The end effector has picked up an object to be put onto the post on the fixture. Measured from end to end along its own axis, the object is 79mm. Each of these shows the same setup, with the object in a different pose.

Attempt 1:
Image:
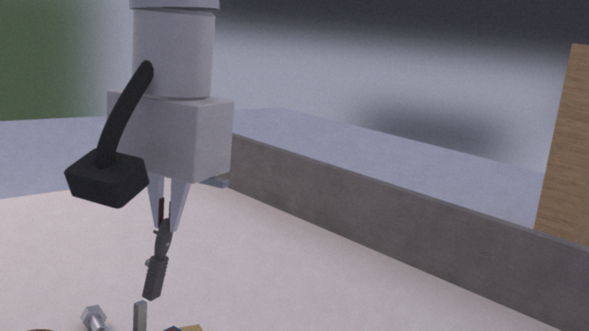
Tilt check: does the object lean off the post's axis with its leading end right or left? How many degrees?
9° left
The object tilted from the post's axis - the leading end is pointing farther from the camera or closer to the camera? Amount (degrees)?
5° farther
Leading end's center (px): (151, 296)

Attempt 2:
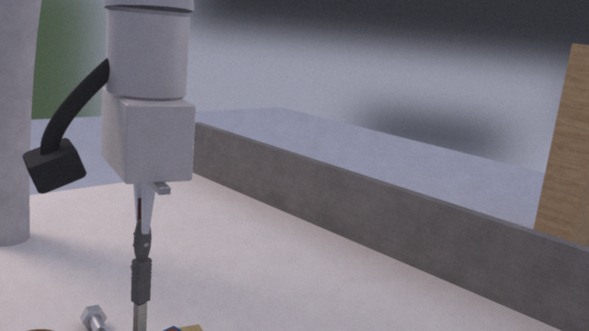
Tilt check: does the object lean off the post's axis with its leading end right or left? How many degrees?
0°
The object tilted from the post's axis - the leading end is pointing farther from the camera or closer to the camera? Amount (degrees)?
0°
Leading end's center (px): (140, 300)

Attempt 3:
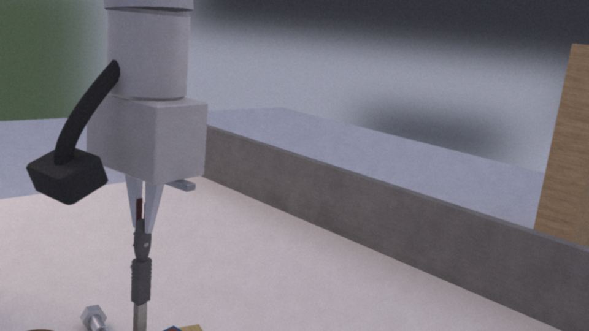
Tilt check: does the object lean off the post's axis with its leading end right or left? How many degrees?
0°
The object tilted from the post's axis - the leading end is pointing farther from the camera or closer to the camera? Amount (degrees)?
0°
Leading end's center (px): (140, 300)

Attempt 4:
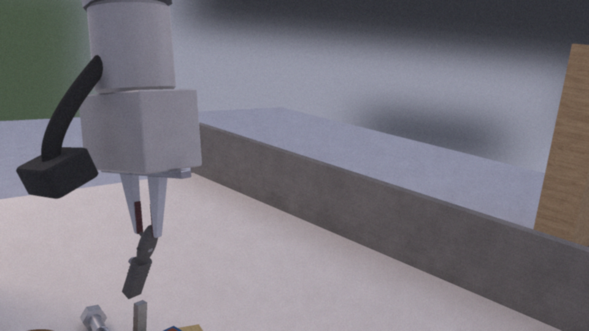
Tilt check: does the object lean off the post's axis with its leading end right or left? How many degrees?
12° left
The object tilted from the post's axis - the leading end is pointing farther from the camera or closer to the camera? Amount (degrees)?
19° farther
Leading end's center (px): (131, 292)

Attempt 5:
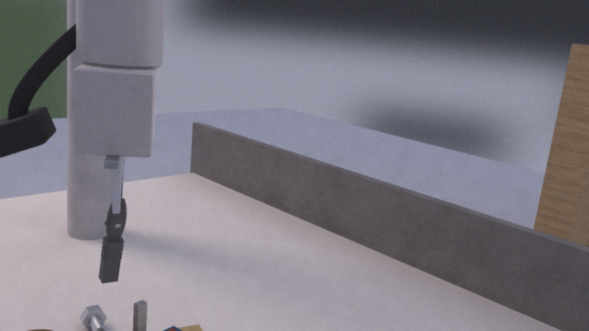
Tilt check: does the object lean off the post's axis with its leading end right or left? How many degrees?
6° left
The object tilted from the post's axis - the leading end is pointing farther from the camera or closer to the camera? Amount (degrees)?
8° farther
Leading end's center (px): (108, 279)

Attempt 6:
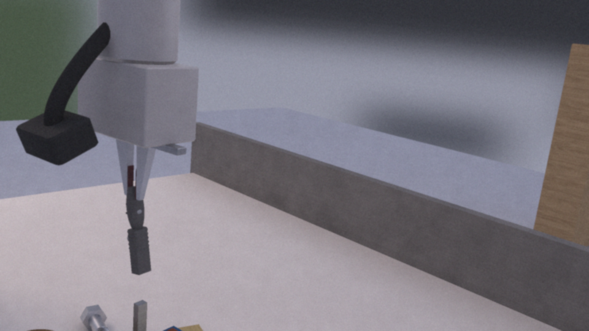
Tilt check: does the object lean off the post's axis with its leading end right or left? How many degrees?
7° right
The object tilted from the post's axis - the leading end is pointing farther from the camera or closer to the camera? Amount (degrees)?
7° closer
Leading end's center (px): (141, 272)

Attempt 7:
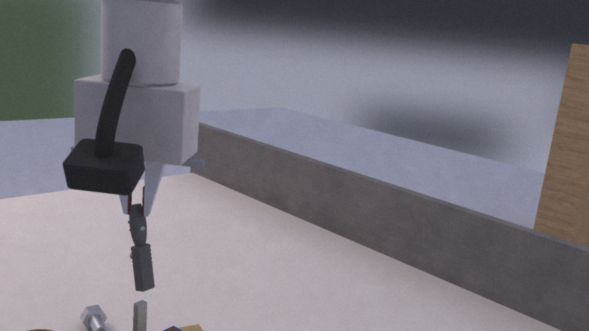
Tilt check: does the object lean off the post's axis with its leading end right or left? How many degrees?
8° right
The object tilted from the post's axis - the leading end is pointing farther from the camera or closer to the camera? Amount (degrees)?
12° closer
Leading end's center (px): (145, 289)

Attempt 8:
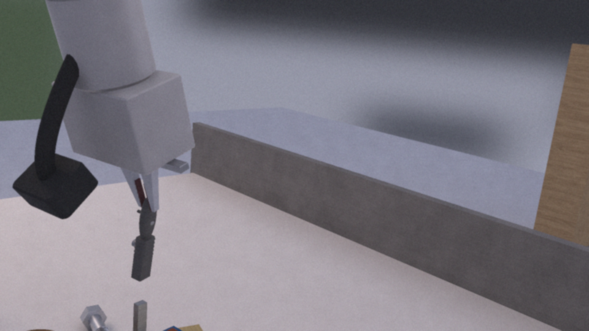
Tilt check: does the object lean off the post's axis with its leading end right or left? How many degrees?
4° left
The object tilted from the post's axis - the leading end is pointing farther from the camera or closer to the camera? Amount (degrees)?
6° farther
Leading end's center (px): (140, 276)
